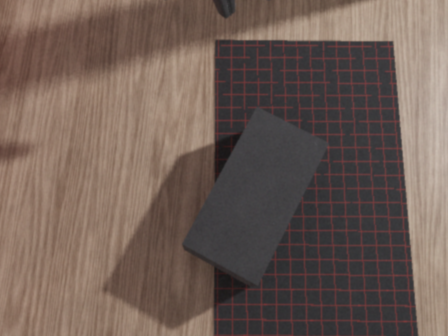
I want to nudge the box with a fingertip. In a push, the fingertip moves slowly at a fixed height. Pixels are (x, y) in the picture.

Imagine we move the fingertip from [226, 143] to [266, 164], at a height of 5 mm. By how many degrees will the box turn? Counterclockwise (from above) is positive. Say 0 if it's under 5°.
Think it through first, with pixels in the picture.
In the picture, it goes mostly right.
The center of mass is at [253, 198]. Projected to the push's height, it's at [251, 204].
The push's line passes above the center of mass.
Pushing right, above the center of mass, turns it clockwise.
Answer: -21
